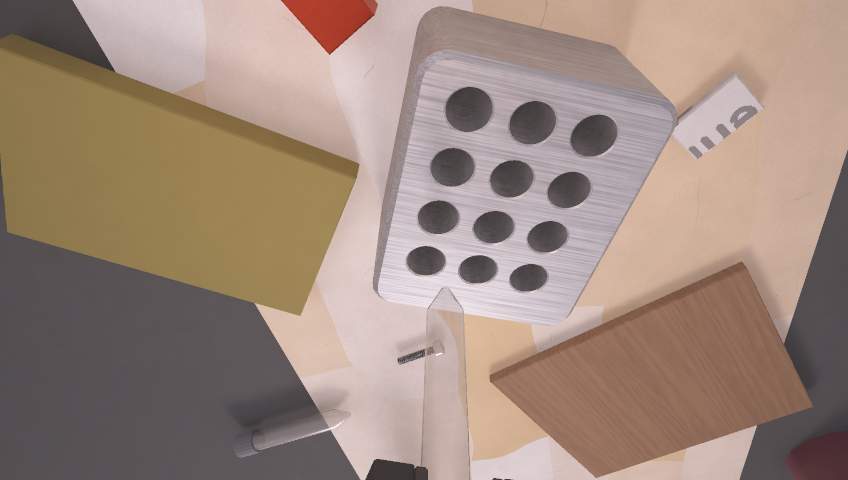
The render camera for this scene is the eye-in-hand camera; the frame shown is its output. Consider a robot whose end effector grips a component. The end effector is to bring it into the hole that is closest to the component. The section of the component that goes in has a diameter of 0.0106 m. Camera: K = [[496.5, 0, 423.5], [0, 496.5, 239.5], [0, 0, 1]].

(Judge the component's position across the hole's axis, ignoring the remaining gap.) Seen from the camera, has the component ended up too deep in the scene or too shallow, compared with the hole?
Too deep
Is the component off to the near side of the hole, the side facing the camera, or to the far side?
far
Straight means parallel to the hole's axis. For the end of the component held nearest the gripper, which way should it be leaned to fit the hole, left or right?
right
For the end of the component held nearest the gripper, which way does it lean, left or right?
left
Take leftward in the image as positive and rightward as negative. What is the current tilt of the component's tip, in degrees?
-2°
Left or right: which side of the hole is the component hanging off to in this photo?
right
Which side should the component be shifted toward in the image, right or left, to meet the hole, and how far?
Left, 6 mm
